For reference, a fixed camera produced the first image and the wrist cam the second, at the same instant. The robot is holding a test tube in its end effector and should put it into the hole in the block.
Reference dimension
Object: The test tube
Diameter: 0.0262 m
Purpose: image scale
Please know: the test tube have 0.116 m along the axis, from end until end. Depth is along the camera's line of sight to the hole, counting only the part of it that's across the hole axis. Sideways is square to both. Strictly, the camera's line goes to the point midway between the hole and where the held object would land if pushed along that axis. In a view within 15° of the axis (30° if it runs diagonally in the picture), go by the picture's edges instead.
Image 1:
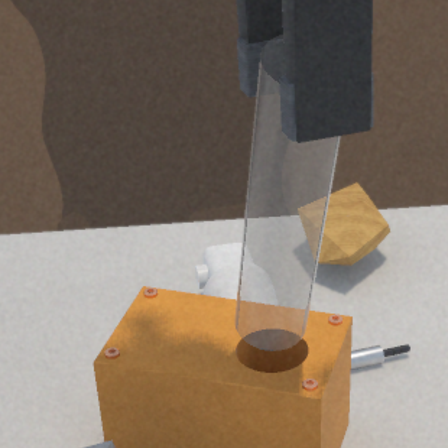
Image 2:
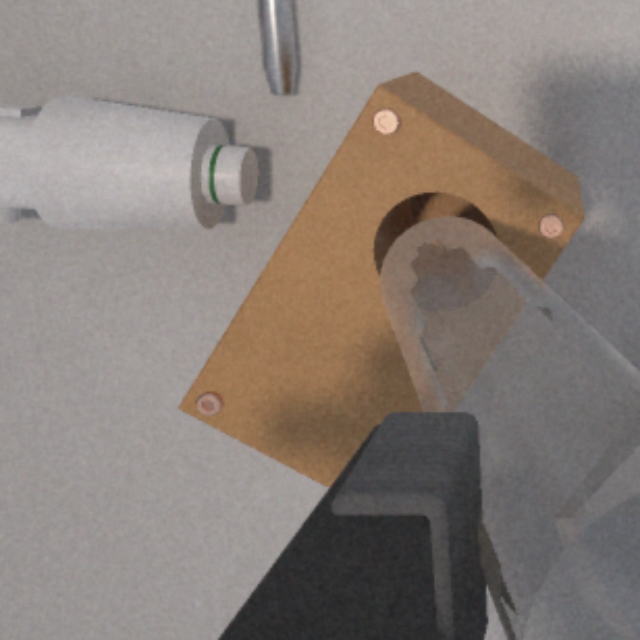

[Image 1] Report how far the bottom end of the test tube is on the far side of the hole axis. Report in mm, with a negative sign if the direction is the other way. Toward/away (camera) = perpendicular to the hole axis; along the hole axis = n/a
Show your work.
Image 1: tip at [270, 324], hole at [272, 350]
Image 2: tip at [445, 278], hole at [437, 253]
Let g be the gap along the axis, d the offset away from image 1's camera, and s the offset to the right in image 1
s ≈ -0.4 mm
In image 1 it looks 9.4 mm out along the axis: 0.8 g + 0.6 d = 9.4
In image 2 it looks 3.8 mm across the axis (right is positive): -0.99 d - 0.17 s = 3.8
Solving: g = 14.6 mm, d = -3.8 mm
Final answer: -3.8

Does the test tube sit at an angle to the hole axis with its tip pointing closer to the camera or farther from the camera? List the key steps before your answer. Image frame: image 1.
If it were straight, the test tube would be seen about 54° from end-on
It's seen about 40° from end-on
Its tail end leans 54 - 40 = 14° closer to the camera, so its tip points farther from the camera
Final answer: farther

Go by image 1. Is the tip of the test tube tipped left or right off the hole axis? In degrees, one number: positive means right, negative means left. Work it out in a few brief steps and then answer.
Tip at [270, 324]
50 mm back along its center line: [283, 227]
If it were straight, that would be at [267, 203]
The difference has a component of 15.3 px right
At about 3.02 px/mm, that's 15.3 / 3.02 = 5.1 mm
Its tail end leans asin(5.1 / 50) = 6° that way, so its tip points left
Final answer: -6
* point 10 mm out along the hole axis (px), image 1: [271, 328]
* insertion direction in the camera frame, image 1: [0.00, 0.79, 0.61]
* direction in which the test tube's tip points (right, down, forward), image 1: [-0.11, 0.61, 0.79]
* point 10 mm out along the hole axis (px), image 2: [431, 265]
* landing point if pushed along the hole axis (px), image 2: [453, 259]
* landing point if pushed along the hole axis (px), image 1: [271, 356]
